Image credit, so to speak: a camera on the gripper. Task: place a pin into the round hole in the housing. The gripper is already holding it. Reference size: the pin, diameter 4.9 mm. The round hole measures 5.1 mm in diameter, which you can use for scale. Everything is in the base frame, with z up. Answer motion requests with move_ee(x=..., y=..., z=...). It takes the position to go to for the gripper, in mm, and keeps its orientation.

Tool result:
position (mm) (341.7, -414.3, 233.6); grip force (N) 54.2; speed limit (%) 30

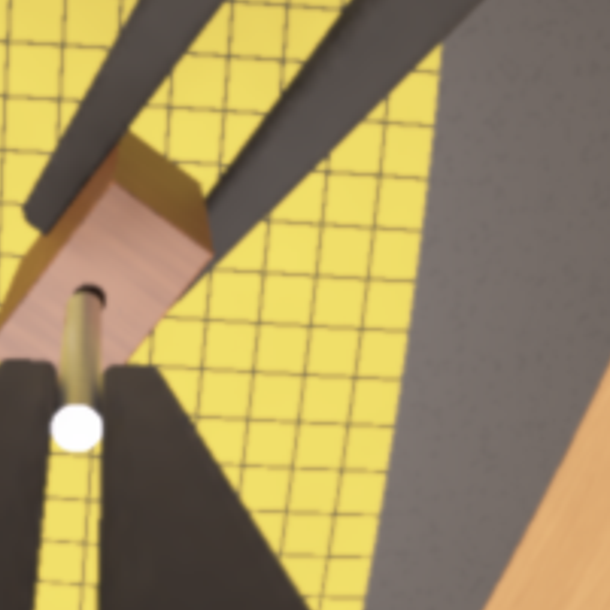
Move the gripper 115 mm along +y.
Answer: move_ee(x=341.7, y=-299.3, z=233.6)

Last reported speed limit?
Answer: 30%
